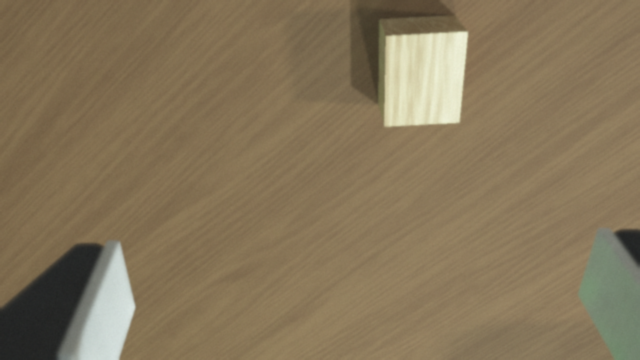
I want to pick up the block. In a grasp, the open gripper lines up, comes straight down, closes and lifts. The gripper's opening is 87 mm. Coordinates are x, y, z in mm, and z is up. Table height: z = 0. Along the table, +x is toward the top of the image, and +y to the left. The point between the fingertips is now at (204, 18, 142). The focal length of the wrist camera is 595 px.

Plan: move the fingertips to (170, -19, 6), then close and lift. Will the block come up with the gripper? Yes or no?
Yes

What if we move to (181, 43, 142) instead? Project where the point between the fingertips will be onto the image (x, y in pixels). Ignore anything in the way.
(236, 355)

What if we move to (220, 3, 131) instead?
(434, 161)

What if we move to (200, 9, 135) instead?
(402, 259)

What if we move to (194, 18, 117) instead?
(348, 229)
